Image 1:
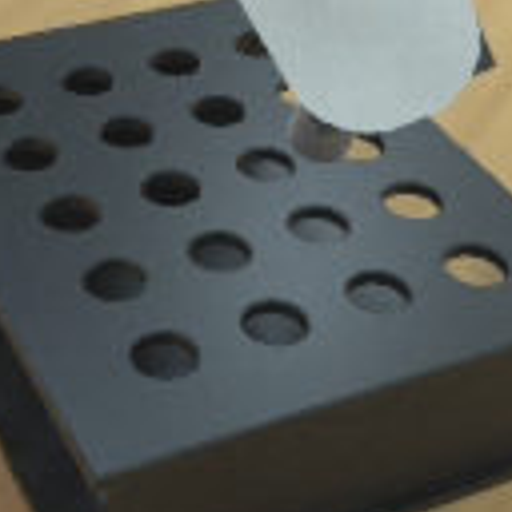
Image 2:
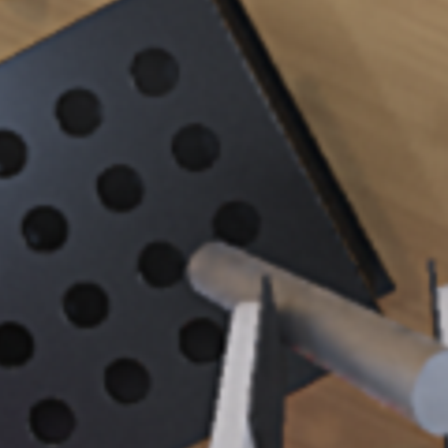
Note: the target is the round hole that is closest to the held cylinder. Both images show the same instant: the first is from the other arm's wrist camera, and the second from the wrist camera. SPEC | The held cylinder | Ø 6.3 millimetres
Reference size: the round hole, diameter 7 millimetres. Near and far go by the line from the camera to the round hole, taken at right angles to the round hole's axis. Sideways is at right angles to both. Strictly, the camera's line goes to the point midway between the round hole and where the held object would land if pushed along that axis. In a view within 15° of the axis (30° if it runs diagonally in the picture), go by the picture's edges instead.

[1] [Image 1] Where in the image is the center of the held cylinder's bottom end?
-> (320, 132)
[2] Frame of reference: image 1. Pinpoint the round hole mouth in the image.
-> (275, 321)
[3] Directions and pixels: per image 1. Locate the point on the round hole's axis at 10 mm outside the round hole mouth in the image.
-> (283, 249)
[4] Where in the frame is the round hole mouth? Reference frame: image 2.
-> (236, 225)
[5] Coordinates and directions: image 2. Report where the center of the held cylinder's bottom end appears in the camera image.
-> (213, 268)
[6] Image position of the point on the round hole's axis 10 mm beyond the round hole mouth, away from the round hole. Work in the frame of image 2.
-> (224, 246)
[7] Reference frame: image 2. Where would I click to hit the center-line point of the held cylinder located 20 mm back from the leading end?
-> (285, 306)
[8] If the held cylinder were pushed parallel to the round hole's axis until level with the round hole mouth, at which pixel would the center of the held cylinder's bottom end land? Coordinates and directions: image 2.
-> (247, 210)
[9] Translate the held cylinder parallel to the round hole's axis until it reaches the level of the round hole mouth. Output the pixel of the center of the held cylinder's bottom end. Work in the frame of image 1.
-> (295, 333)
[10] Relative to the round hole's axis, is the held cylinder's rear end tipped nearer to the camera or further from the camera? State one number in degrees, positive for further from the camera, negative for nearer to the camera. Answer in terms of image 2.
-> -23
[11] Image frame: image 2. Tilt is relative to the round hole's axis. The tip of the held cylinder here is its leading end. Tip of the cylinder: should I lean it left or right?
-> Right.
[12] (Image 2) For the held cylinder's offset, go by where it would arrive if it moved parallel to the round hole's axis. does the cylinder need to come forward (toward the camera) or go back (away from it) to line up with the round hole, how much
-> back, 3 mm
